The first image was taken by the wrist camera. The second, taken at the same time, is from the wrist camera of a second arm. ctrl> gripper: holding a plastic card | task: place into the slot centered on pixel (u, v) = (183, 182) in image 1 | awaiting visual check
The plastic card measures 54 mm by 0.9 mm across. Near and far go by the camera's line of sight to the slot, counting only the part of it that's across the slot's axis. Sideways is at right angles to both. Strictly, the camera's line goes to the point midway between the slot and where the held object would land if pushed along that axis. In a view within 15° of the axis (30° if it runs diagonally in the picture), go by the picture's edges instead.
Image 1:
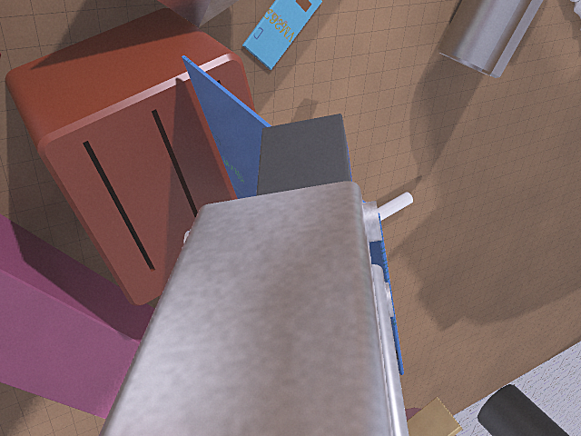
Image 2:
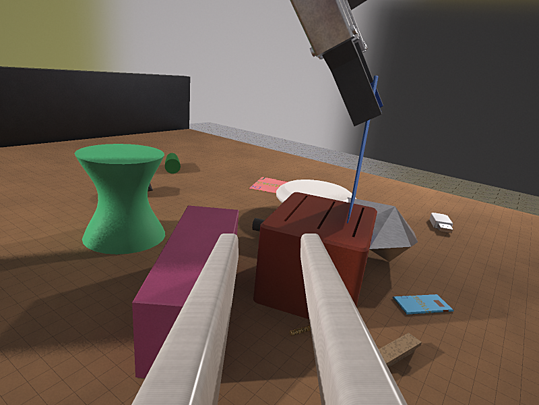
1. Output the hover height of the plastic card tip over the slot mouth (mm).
2.2 mm
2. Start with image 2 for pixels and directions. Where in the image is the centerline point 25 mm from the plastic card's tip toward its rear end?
x=358, y=173
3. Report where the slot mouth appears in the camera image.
x=327, y=213
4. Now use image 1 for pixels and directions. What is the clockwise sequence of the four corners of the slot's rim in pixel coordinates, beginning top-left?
x=152, y=113, x=157, y=111, x=208, y=238, x=204, y=240
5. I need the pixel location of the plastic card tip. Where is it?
x=213, y=133
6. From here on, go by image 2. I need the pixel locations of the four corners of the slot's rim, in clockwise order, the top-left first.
x=333, y=201, x=335, y=202, x=319, y=228, x=317, y=228
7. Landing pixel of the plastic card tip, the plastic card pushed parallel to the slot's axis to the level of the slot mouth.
x=350, y=212
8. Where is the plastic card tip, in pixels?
x=351, y=209
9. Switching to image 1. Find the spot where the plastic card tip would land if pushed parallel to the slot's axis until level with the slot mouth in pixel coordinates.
x=210, y=131
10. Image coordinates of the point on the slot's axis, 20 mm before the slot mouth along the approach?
x=209, y=214
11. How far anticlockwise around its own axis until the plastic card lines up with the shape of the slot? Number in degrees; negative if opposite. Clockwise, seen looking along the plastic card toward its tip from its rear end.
-3
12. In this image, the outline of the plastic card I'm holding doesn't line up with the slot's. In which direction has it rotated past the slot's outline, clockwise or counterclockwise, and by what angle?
Counterclockwise, 3°.
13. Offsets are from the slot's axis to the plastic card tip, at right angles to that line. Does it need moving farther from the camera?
Yes.
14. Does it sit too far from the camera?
No.
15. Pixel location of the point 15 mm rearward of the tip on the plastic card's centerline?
x=235, y=155
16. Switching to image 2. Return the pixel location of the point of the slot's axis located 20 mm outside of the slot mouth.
x=331, y=185
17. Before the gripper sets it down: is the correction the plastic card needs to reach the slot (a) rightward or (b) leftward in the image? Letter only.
b
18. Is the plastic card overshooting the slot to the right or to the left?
right
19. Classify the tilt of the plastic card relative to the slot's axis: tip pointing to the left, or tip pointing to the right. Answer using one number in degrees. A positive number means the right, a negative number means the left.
0
